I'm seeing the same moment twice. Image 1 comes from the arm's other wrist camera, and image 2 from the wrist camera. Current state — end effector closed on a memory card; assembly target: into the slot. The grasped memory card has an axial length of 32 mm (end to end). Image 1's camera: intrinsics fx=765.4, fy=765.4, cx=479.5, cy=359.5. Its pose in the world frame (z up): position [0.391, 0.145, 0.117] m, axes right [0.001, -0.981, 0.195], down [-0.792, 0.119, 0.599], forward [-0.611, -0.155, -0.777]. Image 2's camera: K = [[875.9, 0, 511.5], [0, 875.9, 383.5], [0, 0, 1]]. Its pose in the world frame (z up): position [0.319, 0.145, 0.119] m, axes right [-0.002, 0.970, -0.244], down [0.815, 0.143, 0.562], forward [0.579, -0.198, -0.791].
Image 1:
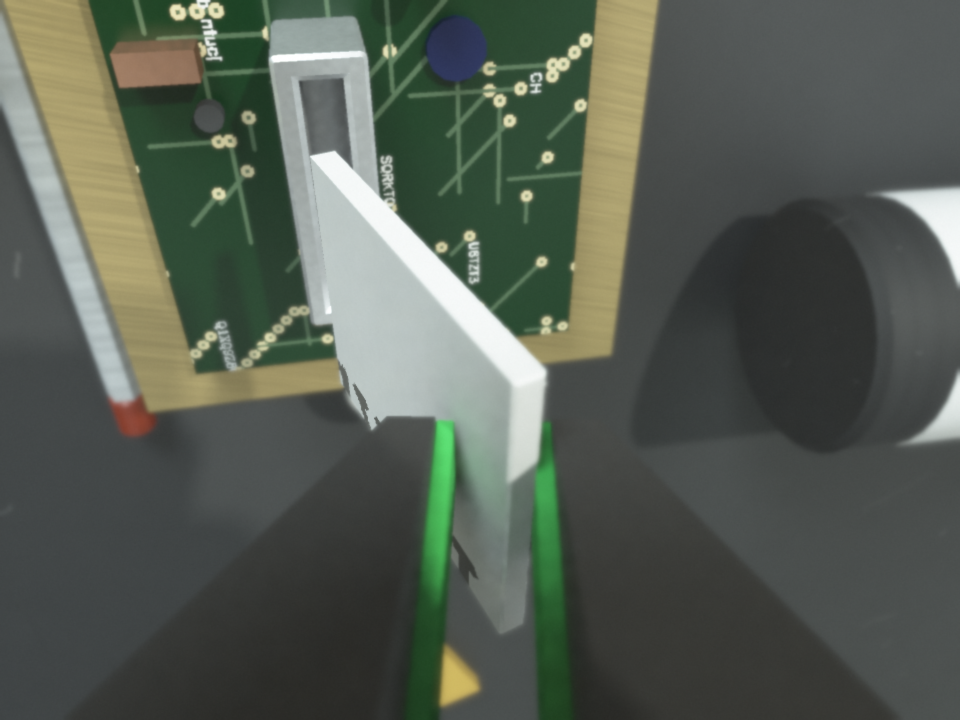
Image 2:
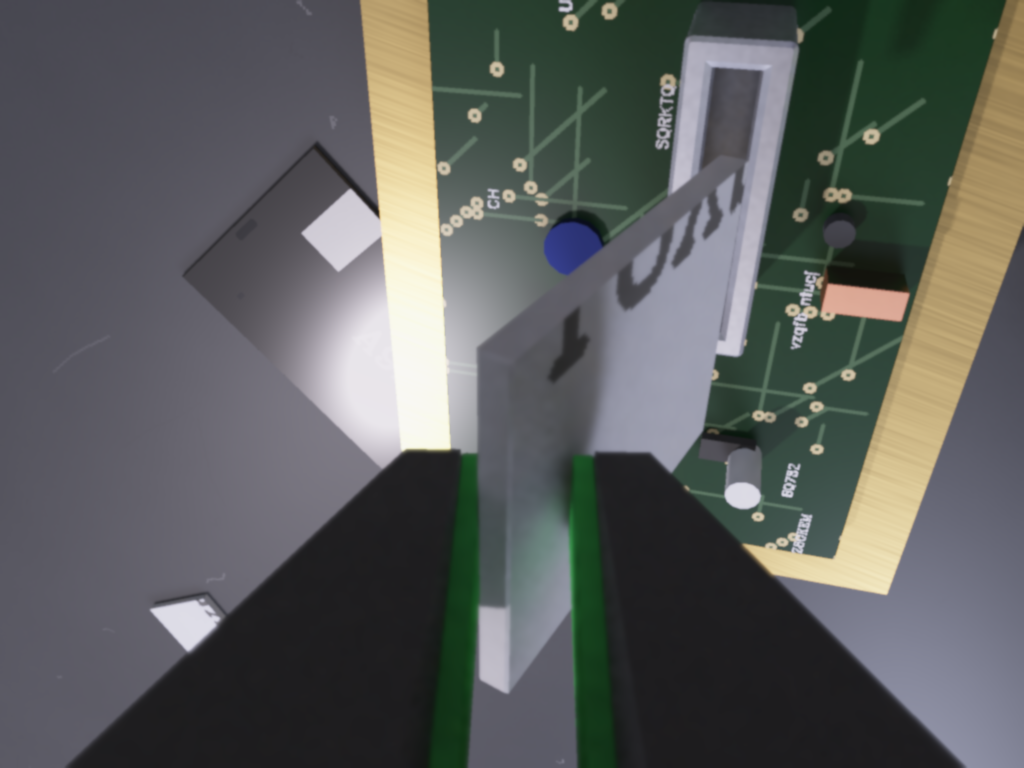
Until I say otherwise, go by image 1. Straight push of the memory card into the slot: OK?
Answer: Not yet. Swing the memory card's back end 17.8° left, pivoting on its leading end. Then guide it straight in.
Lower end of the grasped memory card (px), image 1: [337, 277]
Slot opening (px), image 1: [336, 204]
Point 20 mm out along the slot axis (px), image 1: [347, 305]
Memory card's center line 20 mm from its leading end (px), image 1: [435, 409]
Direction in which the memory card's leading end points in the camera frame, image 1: [-0.49, -0.56, 0.68]
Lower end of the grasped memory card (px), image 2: [711, 304]
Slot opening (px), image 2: [716, 213]
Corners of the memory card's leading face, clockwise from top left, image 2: [721, 154], [749, 159], [703, 429], [681, 421]
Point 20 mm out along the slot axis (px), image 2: [700, 321]
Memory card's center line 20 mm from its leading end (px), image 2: [595, 431]
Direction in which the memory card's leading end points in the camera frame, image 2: [0.53, -0.47, 0.71]
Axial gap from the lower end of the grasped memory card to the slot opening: 16.1 mm
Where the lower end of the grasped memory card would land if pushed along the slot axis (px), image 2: [722, 220]
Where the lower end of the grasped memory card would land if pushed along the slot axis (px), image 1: [329, 200]
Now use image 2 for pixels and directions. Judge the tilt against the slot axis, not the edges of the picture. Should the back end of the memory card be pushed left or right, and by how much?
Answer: Right, 17.8°
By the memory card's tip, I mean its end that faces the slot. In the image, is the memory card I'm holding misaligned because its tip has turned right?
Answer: Yes
